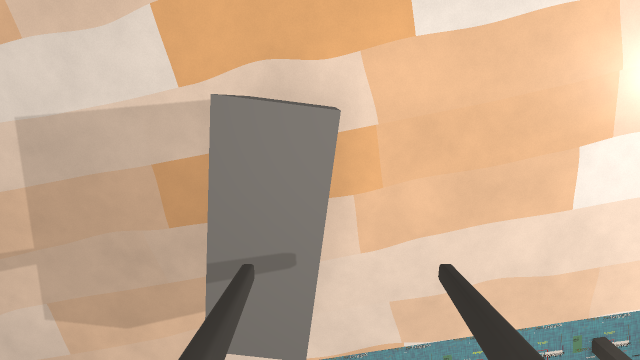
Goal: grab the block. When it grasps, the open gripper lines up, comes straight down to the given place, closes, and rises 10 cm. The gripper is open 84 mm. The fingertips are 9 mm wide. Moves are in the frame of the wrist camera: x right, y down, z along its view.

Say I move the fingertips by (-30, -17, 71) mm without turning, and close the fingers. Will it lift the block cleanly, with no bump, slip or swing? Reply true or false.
false

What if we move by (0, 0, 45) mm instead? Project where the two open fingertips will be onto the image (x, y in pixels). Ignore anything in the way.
(270, 248) and (408, 247)

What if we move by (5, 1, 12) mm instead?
(270, 266) and (439, 266)

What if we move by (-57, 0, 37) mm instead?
(170, 251) and (314, 251)

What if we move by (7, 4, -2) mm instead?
(268, 281) and (455, 281)

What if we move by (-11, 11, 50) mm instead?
(254, 264) and (387, 264)

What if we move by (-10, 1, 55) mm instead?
(257, 246) and (388, 246)

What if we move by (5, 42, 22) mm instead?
(273, 337) and (431, 337)
